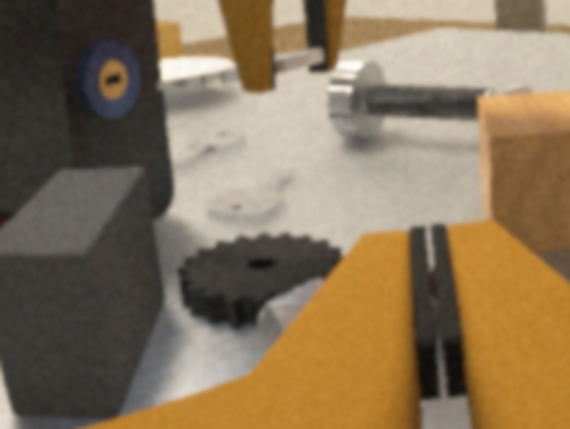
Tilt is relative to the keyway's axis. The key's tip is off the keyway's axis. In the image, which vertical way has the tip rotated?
Down
